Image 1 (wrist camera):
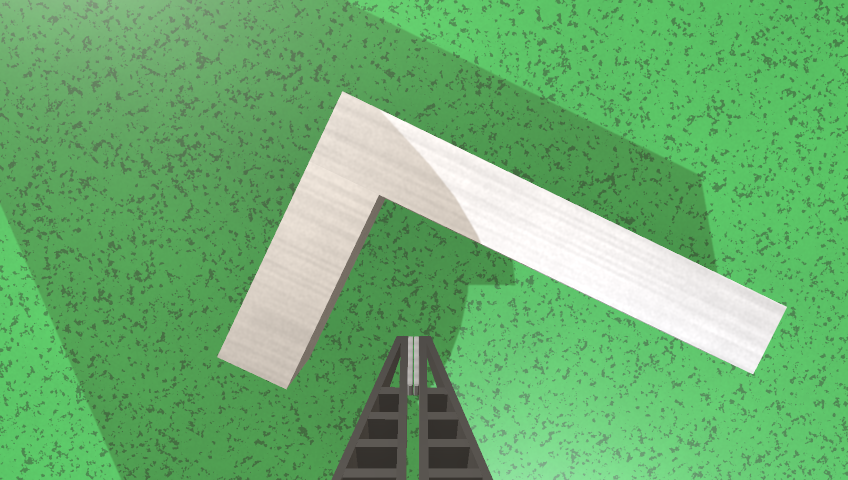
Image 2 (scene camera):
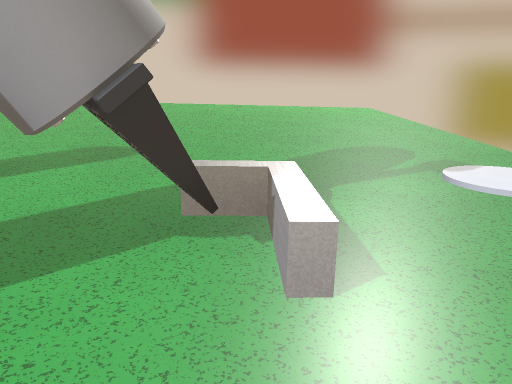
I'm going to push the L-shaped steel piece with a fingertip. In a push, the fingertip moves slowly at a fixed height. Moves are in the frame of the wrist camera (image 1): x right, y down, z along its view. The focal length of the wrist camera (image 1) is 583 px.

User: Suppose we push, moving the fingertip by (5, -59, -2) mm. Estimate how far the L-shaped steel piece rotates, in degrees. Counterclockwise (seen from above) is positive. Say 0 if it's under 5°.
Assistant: -23
